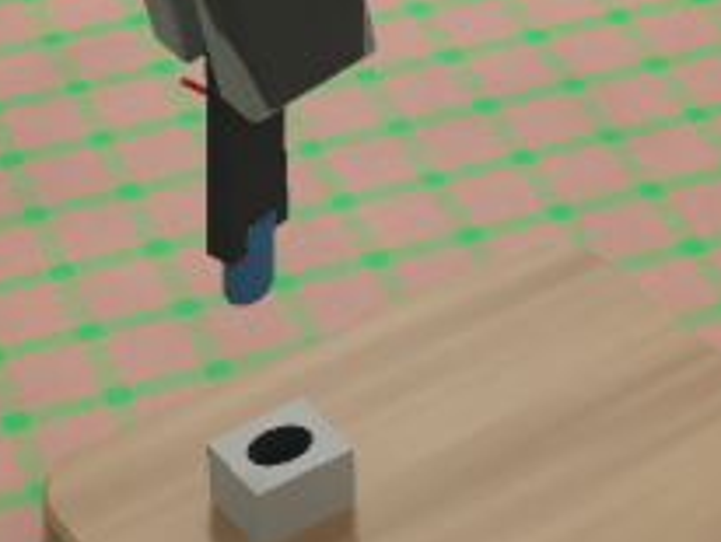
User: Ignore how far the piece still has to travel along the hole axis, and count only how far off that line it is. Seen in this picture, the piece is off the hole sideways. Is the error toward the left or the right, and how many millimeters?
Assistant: Toward the left, 2 mm
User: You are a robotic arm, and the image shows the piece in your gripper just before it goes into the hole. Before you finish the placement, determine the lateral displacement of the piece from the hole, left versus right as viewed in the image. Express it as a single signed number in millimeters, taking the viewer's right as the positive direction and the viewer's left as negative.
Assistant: -2 mm
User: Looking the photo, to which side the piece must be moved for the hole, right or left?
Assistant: Right
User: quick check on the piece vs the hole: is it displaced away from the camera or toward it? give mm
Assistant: away from the camera, 4 mm
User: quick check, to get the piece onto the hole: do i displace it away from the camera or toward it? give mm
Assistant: toward the camera, 4 mm
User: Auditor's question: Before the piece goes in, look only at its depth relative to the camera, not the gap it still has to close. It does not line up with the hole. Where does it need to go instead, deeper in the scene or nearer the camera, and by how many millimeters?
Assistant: Nearer the camera, 4 mm
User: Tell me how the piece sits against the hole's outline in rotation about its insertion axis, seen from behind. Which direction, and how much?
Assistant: Counterclockwise, 20 degrees
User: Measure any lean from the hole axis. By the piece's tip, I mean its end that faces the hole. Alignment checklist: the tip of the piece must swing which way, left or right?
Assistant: right
